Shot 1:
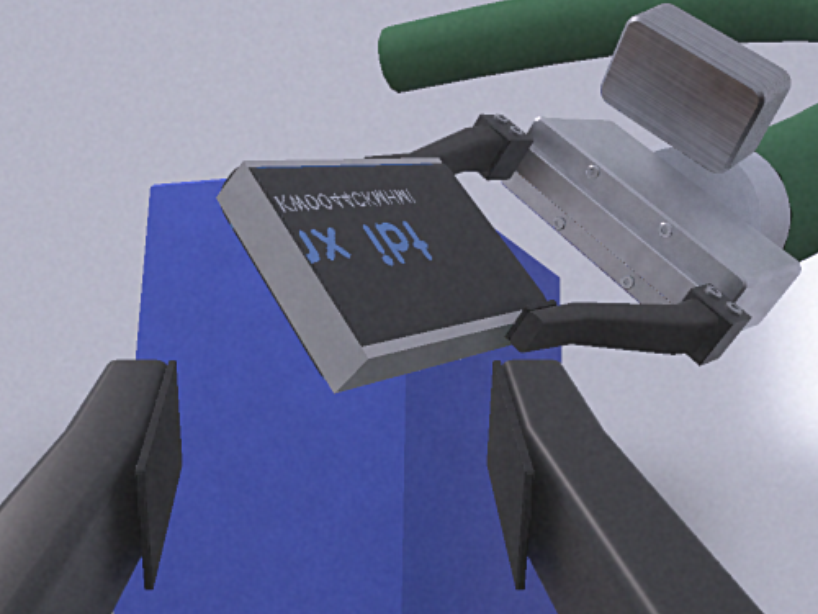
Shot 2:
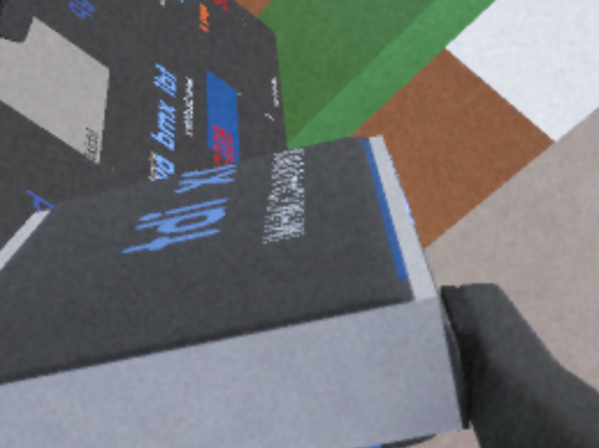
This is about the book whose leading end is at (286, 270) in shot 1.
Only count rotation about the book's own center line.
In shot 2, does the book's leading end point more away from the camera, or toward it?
away
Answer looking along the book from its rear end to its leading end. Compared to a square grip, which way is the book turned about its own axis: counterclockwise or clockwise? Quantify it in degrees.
12° counterclockwise
